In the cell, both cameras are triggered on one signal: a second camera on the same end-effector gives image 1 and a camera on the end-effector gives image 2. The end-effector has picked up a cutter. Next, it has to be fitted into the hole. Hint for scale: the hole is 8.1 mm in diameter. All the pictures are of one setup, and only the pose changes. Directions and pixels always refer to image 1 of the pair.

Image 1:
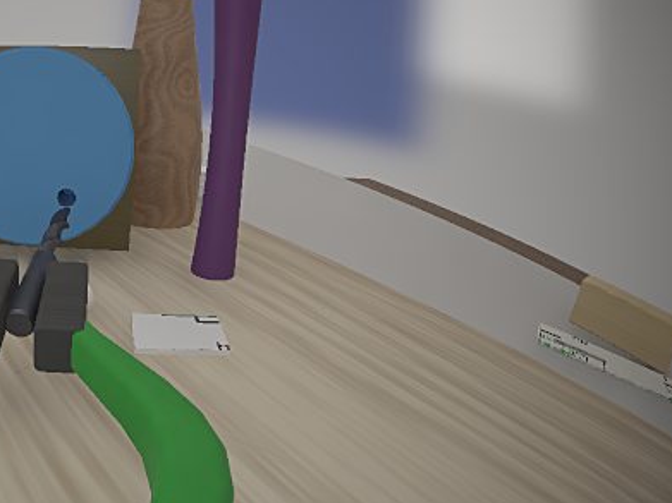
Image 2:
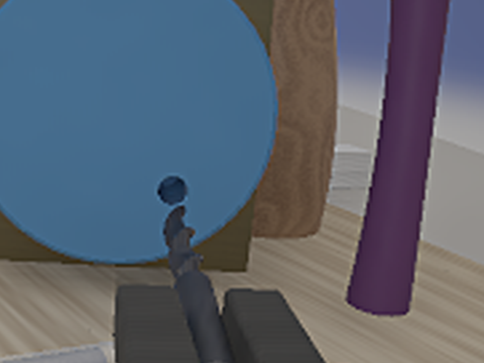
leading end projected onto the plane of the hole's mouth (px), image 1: [66, 207]
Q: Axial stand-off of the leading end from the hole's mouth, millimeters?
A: Unclear at this size: about 0 to 20 mm. A closer look would help.

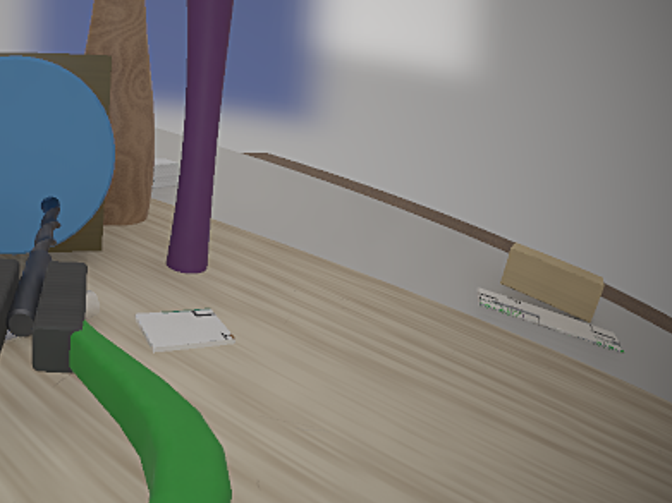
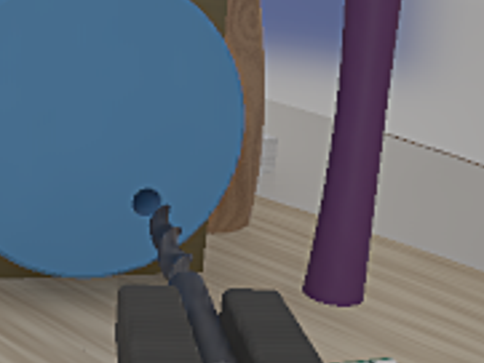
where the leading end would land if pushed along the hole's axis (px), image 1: [50, 205]
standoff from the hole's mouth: 12 mm

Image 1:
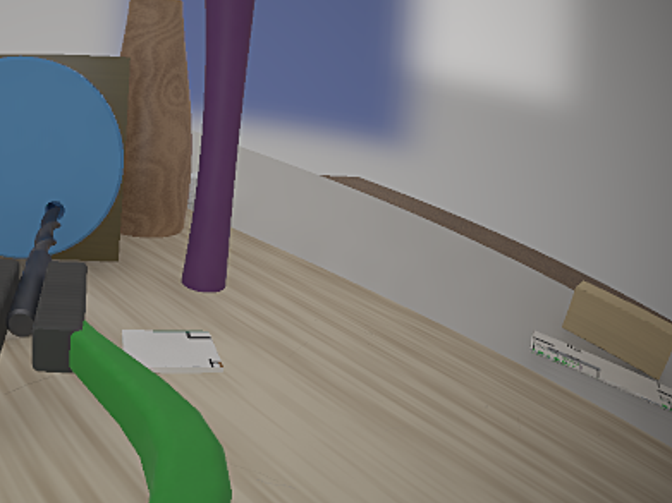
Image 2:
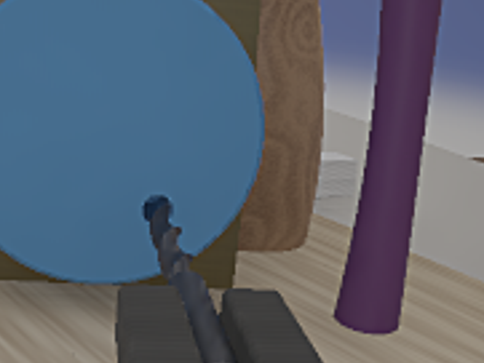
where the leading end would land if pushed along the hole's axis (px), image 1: [54, 210]
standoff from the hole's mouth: 5 mm
